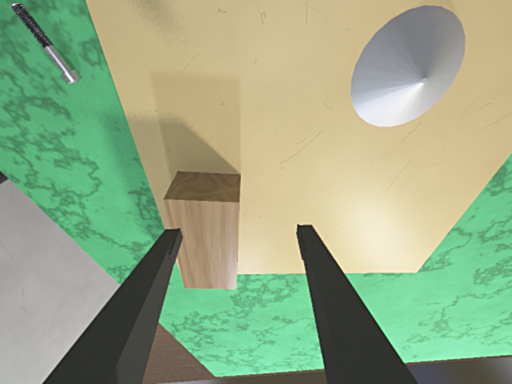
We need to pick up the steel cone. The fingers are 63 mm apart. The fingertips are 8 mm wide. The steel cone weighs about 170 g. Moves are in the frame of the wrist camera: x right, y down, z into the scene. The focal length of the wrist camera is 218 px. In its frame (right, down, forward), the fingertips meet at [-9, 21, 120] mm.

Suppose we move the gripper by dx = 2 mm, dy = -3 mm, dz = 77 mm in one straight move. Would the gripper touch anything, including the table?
Yes

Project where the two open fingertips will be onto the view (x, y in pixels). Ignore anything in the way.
[212, 212] and [282, 210]

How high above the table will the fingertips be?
3 mm

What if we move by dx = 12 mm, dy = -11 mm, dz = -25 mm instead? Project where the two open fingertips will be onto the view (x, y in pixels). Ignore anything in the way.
[189, 216] and [334, 212]

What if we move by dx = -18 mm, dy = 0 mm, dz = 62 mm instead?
[185, 218] and [261, 216]
